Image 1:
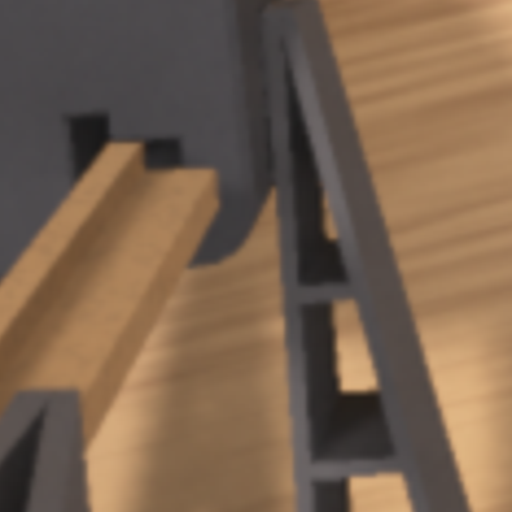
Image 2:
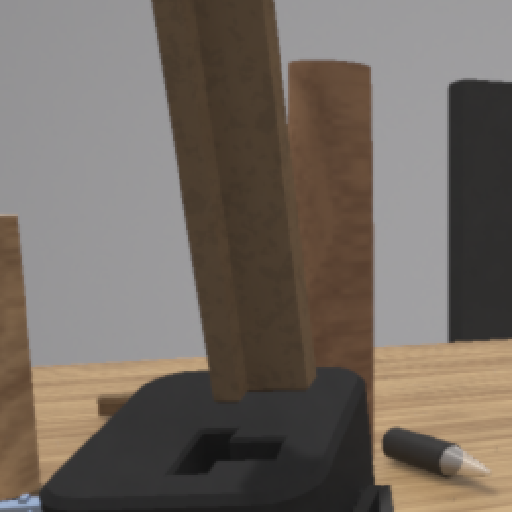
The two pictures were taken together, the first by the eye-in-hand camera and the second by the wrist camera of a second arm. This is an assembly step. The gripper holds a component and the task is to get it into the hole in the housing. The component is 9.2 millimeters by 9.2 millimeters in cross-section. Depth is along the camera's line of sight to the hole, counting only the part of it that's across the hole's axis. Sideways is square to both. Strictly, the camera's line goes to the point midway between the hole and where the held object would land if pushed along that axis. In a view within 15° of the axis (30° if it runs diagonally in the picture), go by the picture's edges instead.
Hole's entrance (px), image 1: (127,166)
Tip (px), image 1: (166,188)
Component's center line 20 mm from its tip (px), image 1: (118,264)
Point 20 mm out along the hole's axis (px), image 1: (75,234)
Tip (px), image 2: (270,386)
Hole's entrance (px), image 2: (232,449)
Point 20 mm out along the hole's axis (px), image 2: (207,279)
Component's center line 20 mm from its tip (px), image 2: (247,208)
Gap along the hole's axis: 0.008 m
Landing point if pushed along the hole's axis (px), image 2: (278,448)
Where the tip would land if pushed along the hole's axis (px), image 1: (182,164)
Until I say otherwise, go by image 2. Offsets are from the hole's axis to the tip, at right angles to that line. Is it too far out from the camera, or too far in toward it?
Too far in toward the camera, 2 mm.
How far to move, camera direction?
2 mm away from the camera.
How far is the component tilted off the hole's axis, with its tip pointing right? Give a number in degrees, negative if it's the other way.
0
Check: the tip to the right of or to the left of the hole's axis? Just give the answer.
Right
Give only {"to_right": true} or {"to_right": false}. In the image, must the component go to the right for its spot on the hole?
{"to_right": false}
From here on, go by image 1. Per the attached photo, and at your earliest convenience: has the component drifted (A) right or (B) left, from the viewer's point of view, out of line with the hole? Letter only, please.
A
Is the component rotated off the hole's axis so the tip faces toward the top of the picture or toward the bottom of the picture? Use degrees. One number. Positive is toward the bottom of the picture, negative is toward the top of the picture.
-1
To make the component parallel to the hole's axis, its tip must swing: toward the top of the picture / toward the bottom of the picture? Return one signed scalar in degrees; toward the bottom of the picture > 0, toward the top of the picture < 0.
+1
